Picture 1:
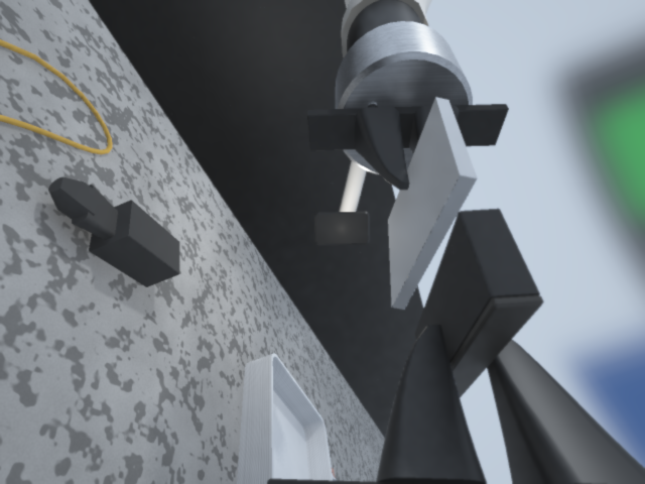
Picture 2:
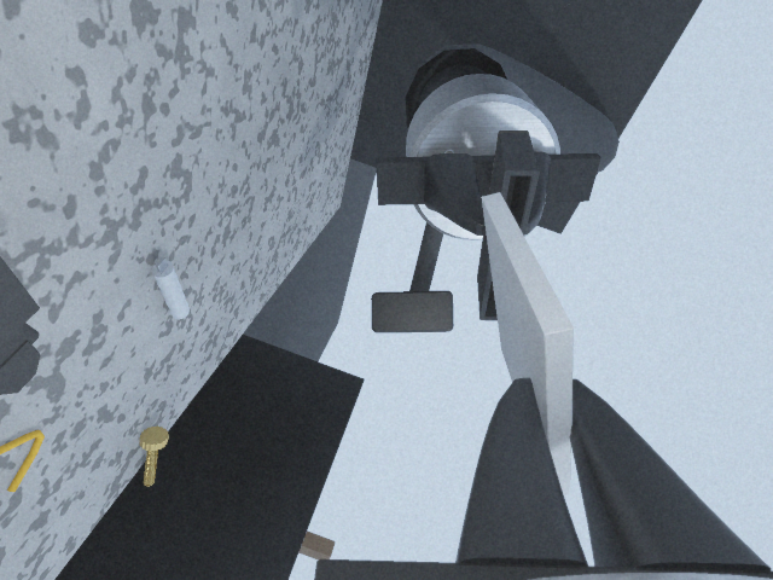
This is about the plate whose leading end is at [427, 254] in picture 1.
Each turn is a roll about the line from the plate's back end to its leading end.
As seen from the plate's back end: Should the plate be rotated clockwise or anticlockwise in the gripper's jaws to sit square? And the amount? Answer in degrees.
clockwise, 12.3°

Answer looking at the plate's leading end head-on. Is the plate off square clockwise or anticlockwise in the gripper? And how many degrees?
clockwise, 12.3°

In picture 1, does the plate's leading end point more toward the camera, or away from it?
toward

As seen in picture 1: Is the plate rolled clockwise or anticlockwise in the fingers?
clockwise

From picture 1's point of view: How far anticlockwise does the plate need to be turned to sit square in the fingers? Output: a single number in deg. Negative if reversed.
12.3
